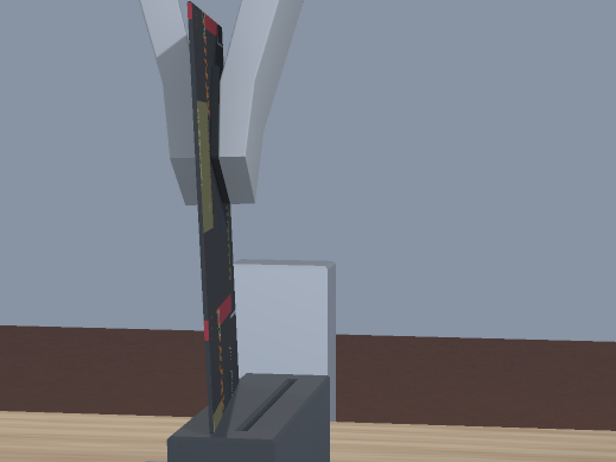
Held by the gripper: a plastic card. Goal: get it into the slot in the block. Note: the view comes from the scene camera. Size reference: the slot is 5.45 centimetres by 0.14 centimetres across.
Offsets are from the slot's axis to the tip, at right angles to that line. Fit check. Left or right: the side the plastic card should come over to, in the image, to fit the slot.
Right

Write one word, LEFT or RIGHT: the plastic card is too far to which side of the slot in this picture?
LEFT

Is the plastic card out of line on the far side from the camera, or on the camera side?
On the camera side, 4.3 mm.

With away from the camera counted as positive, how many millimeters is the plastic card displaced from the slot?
-4.3 mm

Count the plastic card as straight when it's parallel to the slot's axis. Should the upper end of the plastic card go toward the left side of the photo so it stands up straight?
No

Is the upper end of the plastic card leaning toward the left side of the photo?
Yes

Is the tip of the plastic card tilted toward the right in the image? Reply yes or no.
yes
